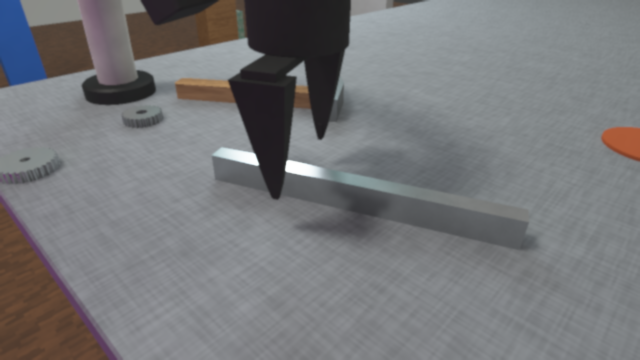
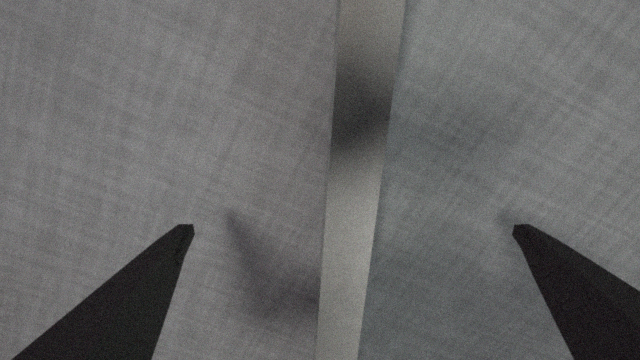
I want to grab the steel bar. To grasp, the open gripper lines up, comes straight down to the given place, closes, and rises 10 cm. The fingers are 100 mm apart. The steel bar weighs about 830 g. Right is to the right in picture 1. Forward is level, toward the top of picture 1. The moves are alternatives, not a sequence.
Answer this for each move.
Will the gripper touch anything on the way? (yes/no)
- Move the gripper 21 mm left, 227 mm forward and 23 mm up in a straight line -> no
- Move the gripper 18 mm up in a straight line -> no
